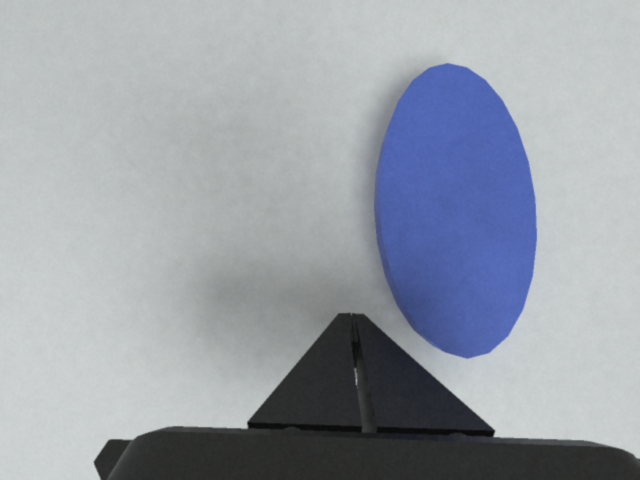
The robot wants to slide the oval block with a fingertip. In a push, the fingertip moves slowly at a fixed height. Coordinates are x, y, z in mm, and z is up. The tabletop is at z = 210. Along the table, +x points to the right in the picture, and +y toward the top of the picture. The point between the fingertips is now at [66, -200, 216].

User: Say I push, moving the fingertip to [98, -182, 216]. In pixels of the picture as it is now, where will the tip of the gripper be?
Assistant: [422, 282]

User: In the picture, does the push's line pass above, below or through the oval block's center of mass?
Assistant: Below it

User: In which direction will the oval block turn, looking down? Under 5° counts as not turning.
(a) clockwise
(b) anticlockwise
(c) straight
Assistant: b

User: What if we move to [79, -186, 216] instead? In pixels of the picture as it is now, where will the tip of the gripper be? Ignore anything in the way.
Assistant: [381, 291]

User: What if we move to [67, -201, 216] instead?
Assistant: [352, 326]
